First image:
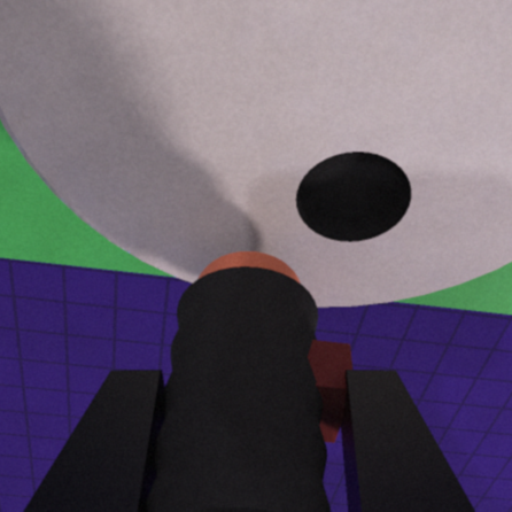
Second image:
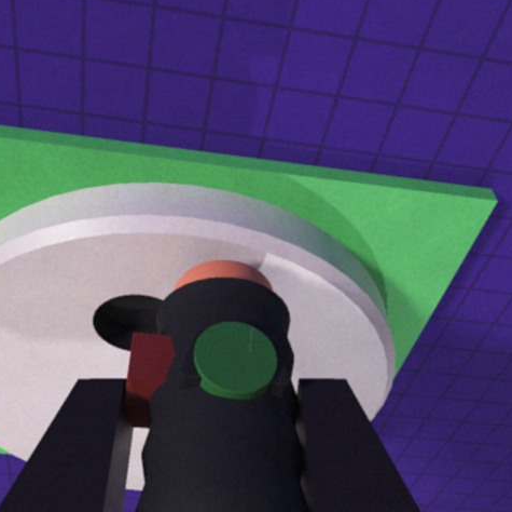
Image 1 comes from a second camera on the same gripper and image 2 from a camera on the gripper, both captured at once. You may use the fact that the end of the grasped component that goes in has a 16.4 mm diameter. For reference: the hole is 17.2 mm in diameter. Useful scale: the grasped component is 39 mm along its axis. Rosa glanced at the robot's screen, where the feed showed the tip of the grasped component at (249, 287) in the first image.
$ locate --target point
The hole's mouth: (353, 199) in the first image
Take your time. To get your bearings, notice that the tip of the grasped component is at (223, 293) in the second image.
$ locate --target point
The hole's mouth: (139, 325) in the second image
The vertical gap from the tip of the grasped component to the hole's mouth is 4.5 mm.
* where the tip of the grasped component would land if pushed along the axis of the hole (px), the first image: (249, 267)
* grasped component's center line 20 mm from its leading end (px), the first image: (243, 399)
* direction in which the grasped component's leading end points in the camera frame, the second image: [-0.01, -0.65, 0.76]
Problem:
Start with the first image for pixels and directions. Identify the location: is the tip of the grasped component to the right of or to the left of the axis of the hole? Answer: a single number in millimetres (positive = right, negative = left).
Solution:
-17
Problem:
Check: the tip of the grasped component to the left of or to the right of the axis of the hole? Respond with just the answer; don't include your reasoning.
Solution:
left
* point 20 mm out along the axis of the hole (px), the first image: (369, 299)
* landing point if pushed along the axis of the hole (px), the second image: (223, 272)
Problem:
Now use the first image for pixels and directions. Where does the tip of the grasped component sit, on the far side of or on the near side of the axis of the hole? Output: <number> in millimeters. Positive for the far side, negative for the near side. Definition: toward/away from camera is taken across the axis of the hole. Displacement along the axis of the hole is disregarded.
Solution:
13
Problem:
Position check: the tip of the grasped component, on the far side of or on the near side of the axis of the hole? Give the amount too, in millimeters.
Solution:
far side, 13 mm
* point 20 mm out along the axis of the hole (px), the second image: (125, 425)
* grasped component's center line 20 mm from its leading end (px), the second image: (222, 403)
